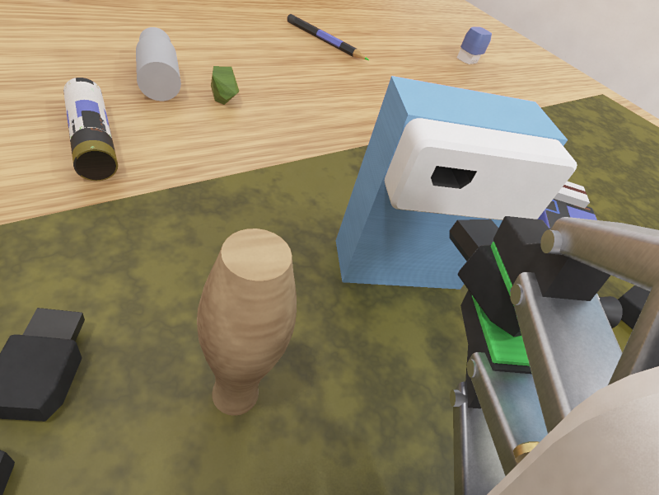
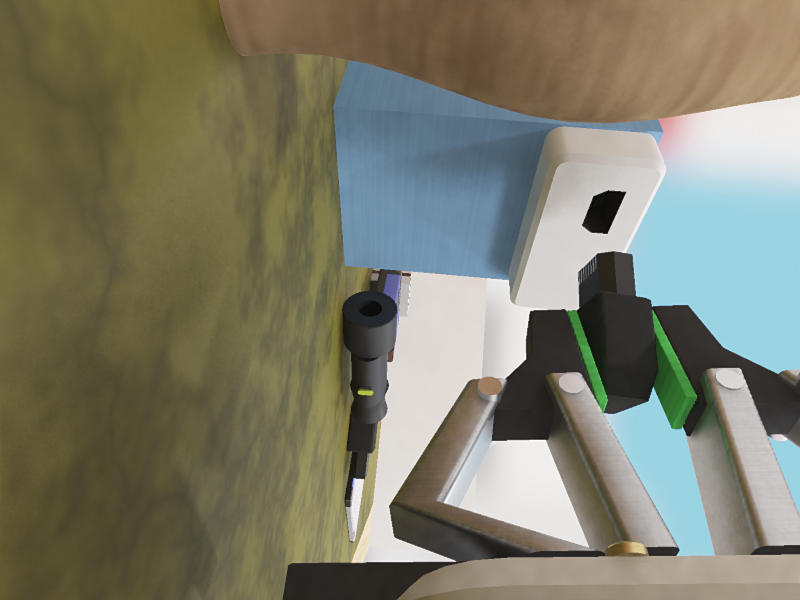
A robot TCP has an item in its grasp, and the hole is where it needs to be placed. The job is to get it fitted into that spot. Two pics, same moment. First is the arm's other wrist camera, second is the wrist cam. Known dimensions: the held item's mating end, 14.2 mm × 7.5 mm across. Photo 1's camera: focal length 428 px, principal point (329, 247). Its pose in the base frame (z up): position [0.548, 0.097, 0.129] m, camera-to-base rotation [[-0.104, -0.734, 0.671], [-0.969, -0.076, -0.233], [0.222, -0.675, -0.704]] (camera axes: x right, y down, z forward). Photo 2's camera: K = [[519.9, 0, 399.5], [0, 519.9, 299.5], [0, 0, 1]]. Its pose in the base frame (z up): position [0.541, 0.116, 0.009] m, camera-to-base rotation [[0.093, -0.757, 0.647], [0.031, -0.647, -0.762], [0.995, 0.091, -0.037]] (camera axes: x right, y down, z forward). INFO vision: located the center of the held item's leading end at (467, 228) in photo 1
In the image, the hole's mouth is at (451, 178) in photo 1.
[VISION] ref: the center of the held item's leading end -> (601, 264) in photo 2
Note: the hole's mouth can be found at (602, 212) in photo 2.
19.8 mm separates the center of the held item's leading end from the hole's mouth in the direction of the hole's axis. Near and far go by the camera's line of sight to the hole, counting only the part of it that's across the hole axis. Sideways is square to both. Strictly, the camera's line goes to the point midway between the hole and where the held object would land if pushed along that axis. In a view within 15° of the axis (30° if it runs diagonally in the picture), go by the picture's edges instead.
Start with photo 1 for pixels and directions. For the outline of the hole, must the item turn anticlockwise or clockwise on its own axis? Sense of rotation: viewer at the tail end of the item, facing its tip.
anticlockwise
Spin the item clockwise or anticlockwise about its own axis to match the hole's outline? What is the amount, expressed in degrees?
anticlockwise, 8 degrees
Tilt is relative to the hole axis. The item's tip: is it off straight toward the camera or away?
Toward, by 12°.
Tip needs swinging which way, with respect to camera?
Away from the camera.
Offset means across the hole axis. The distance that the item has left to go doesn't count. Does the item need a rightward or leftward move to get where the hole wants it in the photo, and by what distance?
Rightward, 2.1 mm
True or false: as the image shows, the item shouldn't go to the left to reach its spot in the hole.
True
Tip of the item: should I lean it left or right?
Right.
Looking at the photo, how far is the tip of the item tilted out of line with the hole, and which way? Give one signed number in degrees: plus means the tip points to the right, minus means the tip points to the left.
-12°
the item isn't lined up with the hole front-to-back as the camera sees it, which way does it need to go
forward, toward the camera
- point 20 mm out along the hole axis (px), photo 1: (472, 220)
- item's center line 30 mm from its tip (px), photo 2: (609, 386)
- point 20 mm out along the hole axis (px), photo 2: (615, 266)
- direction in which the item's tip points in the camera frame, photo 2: [0.10, -0.91, 0.40]
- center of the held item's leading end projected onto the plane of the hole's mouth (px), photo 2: (590, 211)
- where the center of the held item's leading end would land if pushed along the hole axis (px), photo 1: (447, 185)
